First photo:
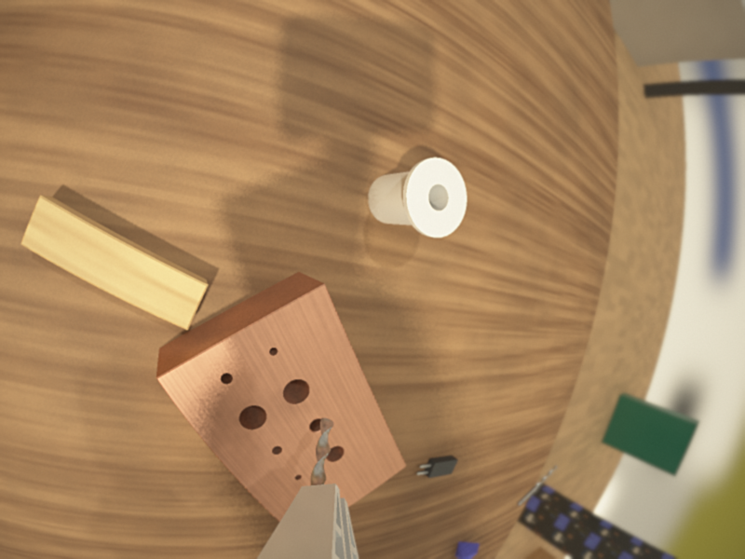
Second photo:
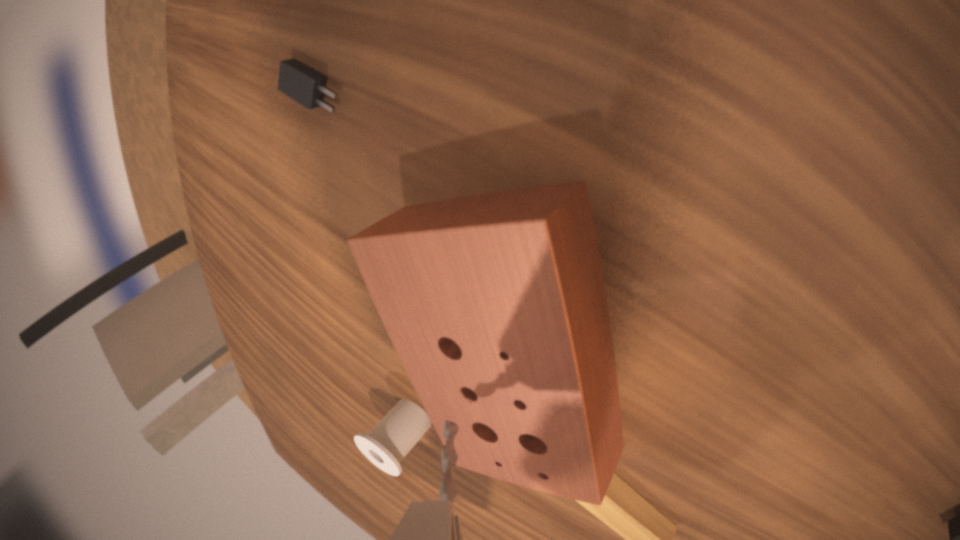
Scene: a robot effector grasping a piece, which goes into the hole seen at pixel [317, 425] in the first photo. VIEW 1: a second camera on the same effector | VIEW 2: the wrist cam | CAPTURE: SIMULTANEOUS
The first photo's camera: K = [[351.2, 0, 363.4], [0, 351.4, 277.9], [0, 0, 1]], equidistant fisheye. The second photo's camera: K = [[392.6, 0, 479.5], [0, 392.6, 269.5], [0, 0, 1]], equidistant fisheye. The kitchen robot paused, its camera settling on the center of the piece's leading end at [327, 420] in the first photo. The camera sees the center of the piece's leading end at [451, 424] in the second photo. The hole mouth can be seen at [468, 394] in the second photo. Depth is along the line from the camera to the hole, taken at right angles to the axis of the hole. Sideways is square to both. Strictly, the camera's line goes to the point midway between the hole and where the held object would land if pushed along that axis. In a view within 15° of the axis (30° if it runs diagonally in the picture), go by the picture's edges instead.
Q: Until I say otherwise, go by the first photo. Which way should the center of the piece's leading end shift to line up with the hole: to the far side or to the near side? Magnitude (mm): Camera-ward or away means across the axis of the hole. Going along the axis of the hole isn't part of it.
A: 5.3 mm to the far side
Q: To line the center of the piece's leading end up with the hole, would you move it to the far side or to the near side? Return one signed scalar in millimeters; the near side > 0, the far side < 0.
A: -5.3
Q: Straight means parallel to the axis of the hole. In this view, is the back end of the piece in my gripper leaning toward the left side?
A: Yes
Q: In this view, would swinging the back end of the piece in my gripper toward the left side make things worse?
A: Yes
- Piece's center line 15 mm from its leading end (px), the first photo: [322, 455]
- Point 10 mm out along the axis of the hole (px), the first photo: [328, 440]
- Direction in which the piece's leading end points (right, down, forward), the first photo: [0.03, -0.38, 0.93]
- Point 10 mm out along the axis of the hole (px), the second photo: [449, 418]
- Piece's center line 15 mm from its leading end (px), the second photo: [449, 464]
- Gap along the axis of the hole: 7.6 mm
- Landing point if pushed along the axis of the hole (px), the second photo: [465, 406]
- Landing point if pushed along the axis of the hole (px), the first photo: [318, 409]
